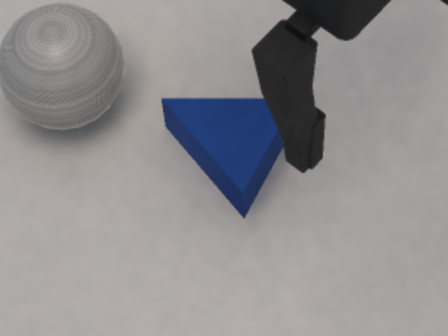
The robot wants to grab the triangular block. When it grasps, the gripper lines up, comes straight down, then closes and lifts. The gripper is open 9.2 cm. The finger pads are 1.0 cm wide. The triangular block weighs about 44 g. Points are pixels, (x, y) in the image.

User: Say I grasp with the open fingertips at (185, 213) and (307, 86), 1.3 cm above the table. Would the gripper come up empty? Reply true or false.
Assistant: false
